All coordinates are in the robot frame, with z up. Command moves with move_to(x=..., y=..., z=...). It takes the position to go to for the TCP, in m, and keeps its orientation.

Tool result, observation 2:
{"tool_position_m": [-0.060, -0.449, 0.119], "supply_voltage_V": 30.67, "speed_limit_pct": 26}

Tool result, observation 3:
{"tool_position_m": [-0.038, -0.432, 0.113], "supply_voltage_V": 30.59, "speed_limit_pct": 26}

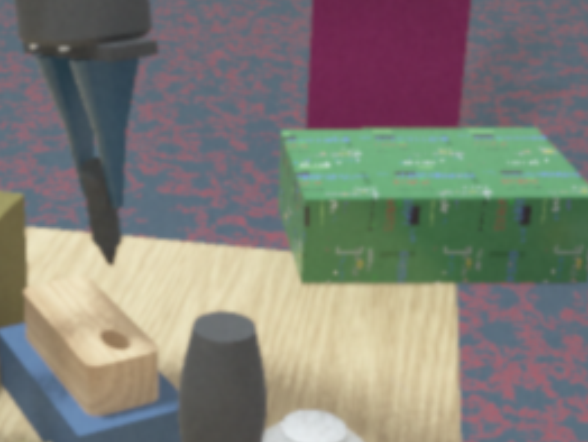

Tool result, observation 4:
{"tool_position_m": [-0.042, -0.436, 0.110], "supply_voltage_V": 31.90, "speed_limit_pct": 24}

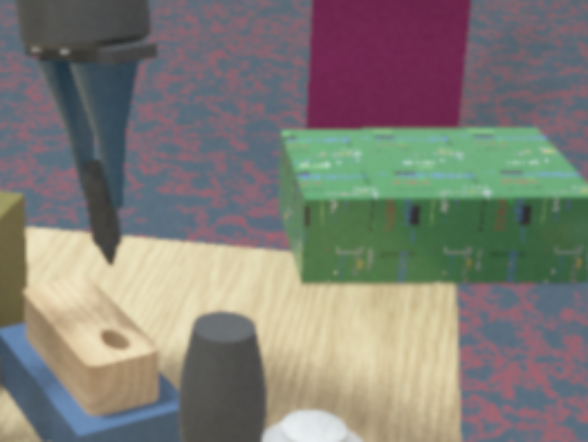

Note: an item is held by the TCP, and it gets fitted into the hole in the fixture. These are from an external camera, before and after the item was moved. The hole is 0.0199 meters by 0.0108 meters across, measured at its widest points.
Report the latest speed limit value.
24%
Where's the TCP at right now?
[-0.042, -0.436, 0.110]
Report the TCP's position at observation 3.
[-0.038, -0.432, 0.113]
